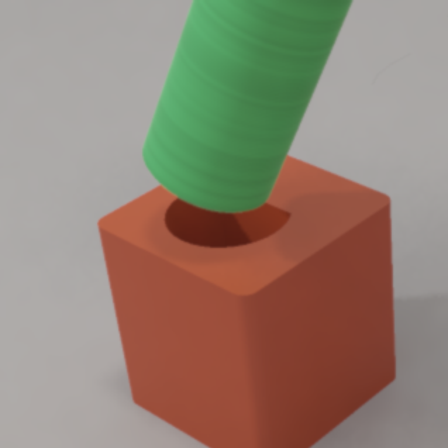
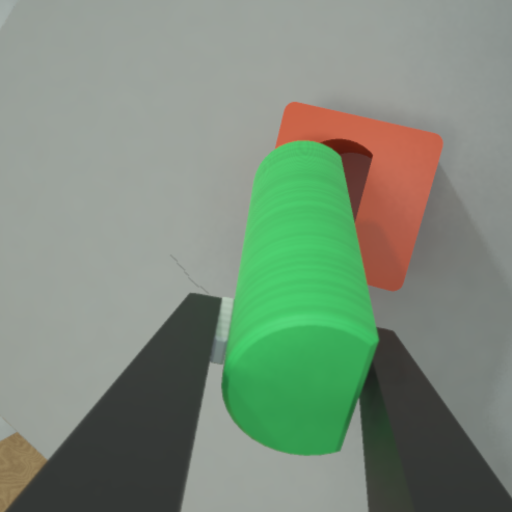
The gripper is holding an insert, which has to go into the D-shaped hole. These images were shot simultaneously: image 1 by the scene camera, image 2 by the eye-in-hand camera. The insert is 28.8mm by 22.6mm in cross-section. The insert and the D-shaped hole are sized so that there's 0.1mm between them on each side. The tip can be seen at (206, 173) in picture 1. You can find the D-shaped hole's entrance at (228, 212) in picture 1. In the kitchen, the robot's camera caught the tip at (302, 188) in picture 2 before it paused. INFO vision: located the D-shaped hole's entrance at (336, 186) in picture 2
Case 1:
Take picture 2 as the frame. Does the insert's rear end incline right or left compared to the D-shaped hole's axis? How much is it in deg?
9° right
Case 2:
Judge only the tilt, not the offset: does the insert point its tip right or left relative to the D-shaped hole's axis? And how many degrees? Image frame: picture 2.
9° left
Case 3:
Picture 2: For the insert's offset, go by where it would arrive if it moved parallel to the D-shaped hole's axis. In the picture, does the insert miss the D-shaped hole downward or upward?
It misses downward in the picture.
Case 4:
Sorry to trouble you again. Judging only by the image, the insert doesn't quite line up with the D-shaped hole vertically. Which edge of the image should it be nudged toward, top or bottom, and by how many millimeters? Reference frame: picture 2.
Top, 1.2 mm
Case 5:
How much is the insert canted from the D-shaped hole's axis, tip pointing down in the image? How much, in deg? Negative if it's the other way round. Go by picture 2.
-22
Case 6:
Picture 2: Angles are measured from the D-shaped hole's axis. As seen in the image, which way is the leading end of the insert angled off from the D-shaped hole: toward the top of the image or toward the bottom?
top
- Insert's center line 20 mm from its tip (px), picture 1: (235, 96)
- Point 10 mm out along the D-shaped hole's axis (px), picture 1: (223, 174)
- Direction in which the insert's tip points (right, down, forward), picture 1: [-0.38, 0.72, 0.58]
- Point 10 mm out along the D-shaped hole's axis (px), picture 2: (333, 185)
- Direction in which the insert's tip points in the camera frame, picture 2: [0.03, -0.51, 0.86]
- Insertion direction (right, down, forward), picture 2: [0.21, -0.14, 0.97]
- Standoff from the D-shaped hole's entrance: 14.8 mm
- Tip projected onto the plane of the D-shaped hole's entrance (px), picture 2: (310, 191)
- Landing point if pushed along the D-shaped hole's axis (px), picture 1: (213, 231)
